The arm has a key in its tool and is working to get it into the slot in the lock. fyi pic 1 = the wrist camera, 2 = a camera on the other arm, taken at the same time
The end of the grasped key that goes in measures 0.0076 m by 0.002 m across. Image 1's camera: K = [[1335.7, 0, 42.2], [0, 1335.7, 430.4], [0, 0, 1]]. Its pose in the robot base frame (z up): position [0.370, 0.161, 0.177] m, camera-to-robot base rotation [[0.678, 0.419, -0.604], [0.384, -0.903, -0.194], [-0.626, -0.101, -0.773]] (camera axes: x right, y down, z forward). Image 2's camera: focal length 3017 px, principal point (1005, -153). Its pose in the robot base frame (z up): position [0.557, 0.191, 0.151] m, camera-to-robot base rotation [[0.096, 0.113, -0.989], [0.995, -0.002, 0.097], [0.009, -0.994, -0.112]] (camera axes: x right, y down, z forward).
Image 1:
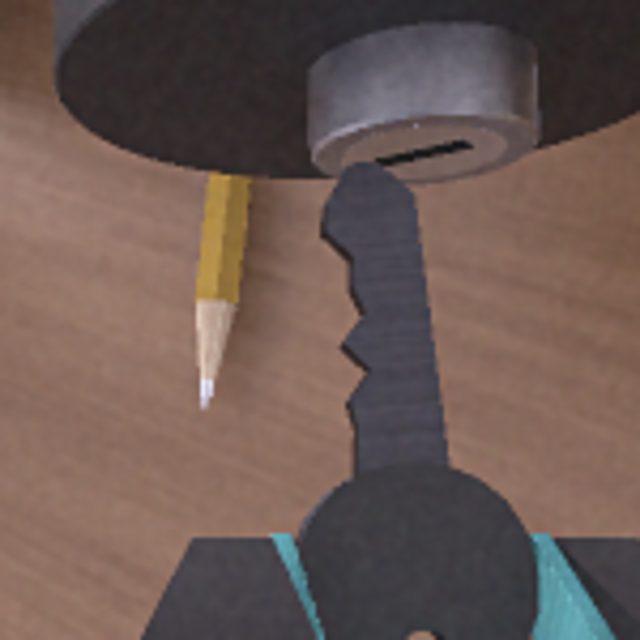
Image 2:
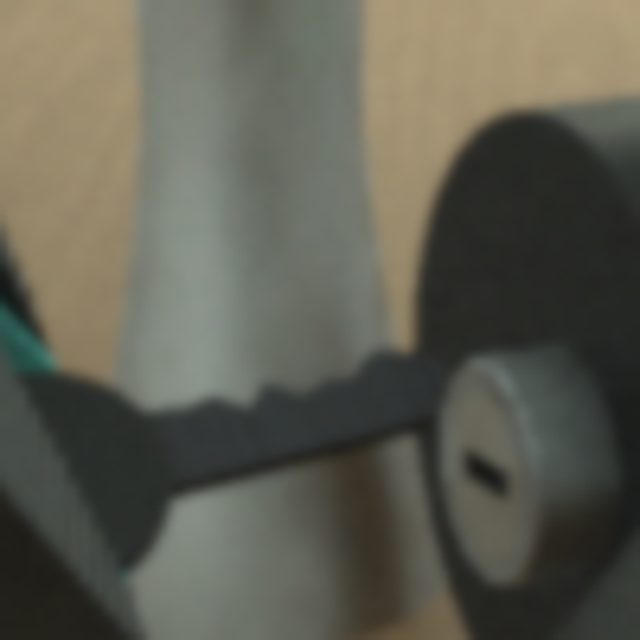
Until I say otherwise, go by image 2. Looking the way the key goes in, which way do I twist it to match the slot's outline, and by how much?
Counterclockwise, 39°
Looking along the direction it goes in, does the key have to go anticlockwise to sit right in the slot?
Yes
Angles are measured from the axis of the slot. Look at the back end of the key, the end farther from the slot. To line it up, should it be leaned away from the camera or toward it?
Away
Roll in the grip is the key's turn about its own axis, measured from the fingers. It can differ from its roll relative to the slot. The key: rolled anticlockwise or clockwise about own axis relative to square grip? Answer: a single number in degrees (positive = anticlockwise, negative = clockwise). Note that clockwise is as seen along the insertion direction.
0
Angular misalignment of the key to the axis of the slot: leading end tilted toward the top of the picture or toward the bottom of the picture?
up
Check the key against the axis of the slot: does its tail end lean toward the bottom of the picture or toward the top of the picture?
down
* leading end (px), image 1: (360, 166)
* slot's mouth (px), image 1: (422, 153)
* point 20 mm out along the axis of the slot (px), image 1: (431, 386)
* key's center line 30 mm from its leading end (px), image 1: (406, 536)
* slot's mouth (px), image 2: (486, 473)
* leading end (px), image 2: (442, 378)
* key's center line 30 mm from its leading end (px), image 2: (89, 471)
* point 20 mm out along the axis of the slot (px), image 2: (252, 518)
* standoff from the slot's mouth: 2.8 mm
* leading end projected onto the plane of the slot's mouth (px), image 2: (474, 372)
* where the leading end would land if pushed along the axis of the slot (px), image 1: (359, 132)
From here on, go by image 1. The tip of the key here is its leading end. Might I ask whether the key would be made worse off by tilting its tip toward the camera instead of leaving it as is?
Yes
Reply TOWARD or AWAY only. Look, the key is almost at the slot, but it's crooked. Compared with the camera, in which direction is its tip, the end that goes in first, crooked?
TOWARD
